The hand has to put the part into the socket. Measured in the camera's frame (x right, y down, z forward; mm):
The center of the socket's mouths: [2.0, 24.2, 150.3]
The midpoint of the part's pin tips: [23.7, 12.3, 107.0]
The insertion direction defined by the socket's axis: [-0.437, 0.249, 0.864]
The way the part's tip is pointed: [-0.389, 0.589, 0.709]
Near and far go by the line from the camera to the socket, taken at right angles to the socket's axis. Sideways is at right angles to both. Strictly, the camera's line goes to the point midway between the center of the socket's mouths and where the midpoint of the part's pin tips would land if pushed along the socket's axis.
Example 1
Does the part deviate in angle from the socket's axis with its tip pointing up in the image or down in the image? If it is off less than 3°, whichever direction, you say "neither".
Down
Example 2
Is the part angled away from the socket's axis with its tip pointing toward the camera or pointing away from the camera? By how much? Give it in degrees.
Toward, 5°
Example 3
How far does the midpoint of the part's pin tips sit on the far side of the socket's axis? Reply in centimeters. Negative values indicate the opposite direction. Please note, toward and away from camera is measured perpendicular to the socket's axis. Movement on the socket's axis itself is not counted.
0.0
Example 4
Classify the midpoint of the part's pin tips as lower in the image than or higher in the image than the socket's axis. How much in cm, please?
Lower, 0.1 cm
